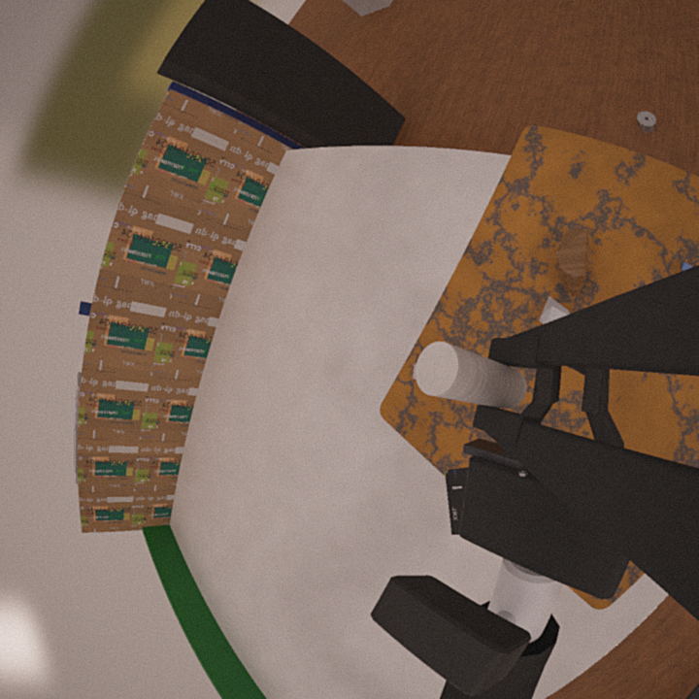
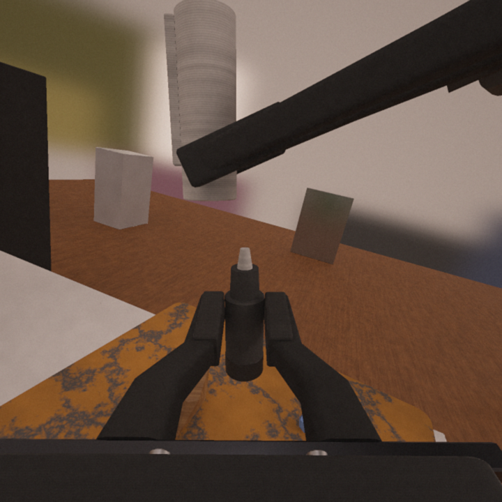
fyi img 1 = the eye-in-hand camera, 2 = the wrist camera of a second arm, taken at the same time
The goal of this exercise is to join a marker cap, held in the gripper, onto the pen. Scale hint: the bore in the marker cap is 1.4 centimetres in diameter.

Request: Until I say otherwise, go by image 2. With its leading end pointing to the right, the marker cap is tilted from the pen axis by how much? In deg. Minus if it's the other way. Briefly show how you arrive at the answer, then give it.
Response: Leading end at (210, 198)
30 mm back along its center line: (207, 89)
If it were straight, that would be at (207, 88)
The difference has a component of 0.0 px to the left
At about 3.64 px/mm, that's 0.0 / 3.64 = 0.0 mm
Its back end leans asin(0.0 / 30) = 0° that way
Final answer: 0
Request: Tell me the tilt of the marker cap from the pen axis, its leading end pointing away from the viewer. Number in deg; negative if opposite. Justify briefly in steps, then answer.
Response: If it were straight, the marker cap would be seen about 84° from end-on
It's seen about 85° from end-on
Its back end leans 85 - 84 = 1° away from the viewer, so its leading end points toward the viewer
Final answer: -1
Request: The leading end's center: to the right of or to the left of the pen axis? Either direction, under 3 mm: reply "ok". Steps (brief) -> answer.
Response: Leading end at (210, 198), pen at (244, 248)
Gap along the axis ≈ 23.0 mm
Pushed straight on, it lands at (212, 269)
Its miss has a component of 32.1 px to the left
Scale that way ≈ 2.69 px/mm
Offset = 32.1 / 2.69 = 11.9 mm
Final answer: Left
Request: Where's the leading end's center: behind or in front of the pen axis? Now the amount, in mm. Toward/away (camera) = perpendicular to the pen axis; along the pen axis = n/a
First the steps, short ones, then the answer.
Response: Image 2: leading end at (210, 198), pen at (244, 248)
Image 1: leading end at (508, 388), pen at (559, 340)
Let g be the gap along the axis, d the offset away from image 2's camera, and s the offset to the right in image 2
s ≈ -11.9 mm
In image 2 it looks 15.2 mm out along the axis: 0.96 g + 0.28 d + 0.02 s = 15.2
In image 1 it looks 26.6 mm across the axis (down is positive): -0.86 d - 0.5 s = 26.6
Solving: g = 23.1 mm, d = -24.0 mm
Final answer: 24.0 mm in front
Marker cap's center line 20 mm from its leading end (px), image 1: (483, 381)
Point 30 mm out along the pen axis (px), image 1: (533, 324)
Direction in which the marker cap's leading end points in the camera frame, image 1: [0.79, 0.21, 0.57]
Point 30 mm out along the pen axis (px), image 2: (245, 173)
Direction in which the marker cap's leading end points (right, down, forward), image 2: [-0.01, 0.97, 0.26]
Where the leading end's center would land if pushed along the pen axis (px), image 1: (531, 393)
